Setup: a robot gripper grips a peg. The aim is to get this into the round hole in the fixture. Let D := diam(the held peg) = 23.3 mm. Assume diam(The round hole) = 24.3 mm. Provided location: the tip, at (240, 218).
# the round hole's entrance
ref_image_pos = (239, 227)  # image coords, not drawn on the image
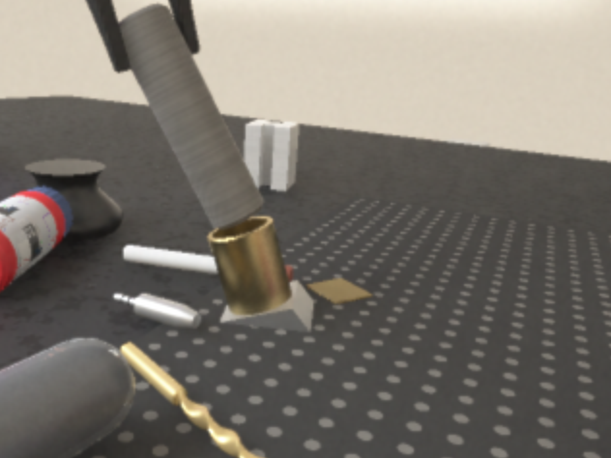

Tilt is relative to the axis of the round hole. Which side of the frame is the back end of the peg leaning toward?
Left

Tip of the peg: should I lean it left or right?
Left.

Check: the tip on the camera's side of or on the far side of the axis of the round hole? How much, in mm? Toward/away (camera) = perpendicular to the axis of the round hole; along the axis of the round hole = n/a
Hard to tell from this view: somewhere between 14.0 mm to the camera's side and 1.0 mm to the far side. I'd look again from closer, or from another side.

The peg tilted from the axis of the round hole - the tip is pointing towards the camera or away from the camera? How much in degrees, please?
towards, 2 degrees

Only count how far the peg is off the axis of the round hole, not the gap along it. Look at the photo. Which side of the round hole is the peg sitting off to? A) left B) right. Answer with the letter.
B
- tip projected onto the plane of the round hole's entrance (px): (243, 228)
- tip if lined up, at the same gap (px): (236, 217)
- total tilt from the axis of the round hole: 11 degrees
